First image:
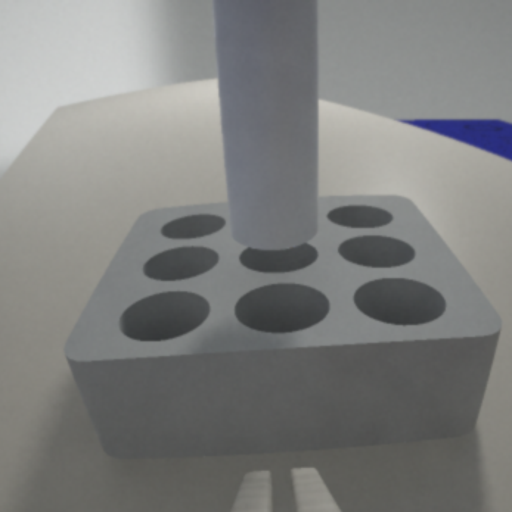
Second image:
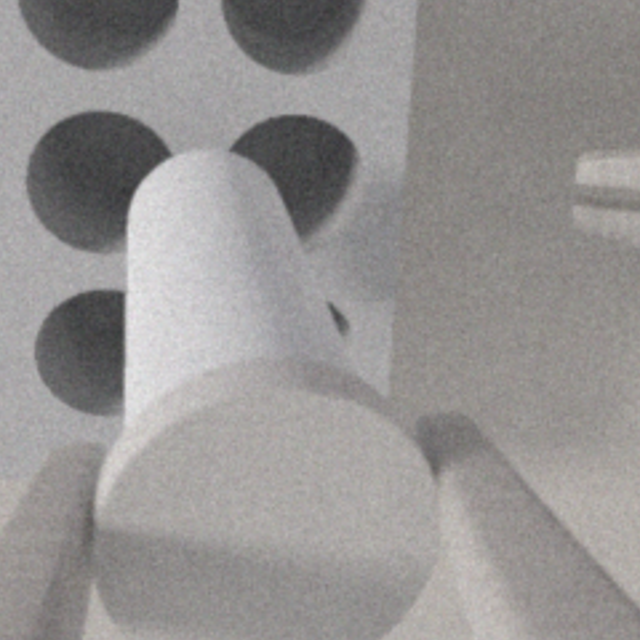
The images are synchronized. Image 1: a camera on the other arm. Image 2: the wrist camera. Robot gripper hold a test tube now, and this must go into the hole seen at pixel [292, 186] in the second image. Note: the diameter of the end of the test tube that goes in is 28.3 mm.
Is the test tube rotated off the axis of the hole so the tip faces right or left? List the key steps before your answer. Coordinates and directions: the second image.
Tip at (207, 222)
50 mm back along its center line: (232, 348)
If it were straight, that would be at (202, 352)
The difference has a component of 30.4 px right
At about 7.42 px/mm, that's 30.4 / 7.42 = 4.1 mm
Its tail end leans asin(4.1 / 50) = 5° that way, so its tip points left
Final answer: left
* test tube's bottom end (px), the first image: (274, 231)
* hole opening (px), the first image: (282, 306)
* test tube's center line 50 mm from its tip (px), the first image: (267, 78)
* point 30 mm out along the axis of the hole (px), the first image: (276, 216)
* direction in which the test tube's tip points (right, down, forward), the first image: [0.01, 0.75, 0.66]
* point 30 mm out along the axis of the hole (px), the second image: (304, 241)
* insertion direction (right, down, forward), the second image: [-0.08, -0.32, 0.94]
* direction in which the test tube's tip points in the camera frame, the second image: [-0.16, -0.31, 0.94]
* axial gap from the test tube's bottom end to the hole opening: 18.5 mm
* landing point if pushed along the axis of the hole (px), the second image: (208, 190)
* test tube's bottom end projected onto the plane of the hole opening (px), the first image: (277, 280)

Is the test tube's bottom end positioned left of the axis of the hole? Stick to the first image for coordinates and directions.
yes

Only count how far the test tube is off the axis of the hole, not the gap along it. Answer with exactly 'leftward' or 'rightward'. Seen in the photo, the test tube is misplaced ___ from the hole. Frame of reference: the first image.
leftward
